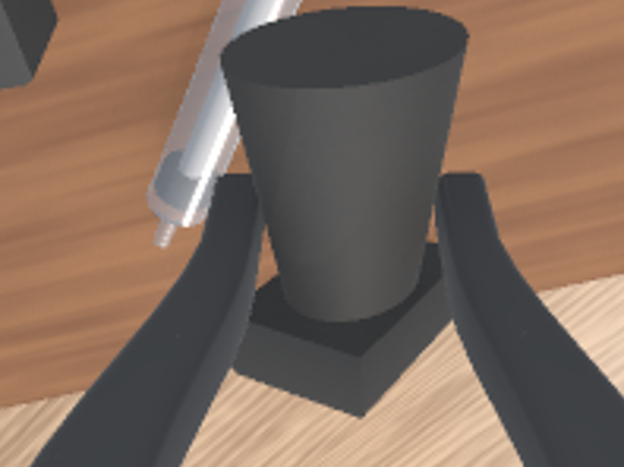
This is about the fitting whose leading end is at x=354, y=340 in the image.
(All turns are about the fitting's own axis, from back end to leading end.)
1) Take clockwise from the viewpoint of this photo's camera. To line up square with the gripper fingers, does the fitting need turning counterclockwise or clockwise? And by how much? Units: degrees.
Counterclockwise, 31°
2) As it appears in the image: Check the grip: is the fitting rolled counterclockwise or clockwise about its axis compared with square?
Clockwise
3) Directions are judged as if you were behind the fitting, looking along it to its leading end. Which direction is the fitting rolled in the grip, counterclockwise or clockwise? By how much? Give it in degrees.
Clockwise, 31°
